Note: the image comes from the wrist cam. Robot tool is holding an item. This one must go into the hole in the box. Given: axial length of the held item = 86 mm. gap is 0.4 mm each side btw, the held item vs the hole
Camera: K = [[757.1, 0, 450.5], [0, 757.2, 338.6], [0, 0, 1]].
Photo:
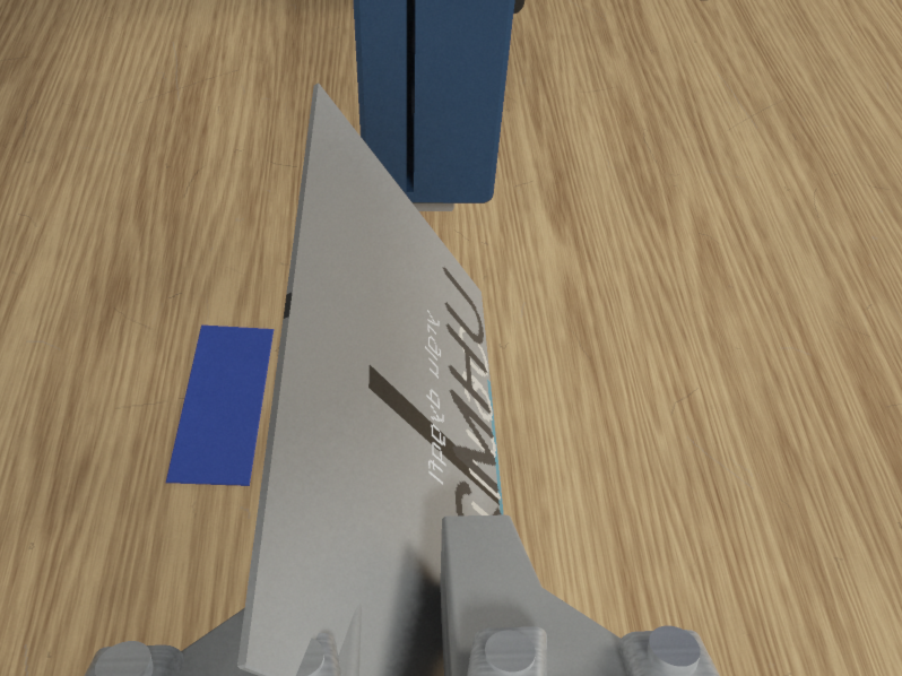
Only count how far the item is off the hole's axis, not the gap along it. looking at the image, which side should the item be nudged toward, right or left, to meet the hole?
right
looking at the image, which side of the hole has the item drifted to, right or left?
left
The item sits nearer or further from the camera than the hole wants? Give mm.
Further, 6.7 mm.
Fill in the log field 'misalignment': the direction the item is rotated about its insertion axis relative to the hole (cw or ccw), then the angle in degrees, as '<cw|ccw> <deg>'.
ccw 32
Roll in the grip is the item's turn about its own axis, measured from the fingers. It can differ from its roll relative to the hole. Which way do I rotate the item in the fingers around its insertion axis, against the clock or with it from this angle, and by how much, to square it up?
With the clock, 32°
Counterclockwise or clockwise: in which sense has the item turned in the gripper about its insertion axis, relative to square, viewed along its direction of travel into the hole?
Counterclockwise
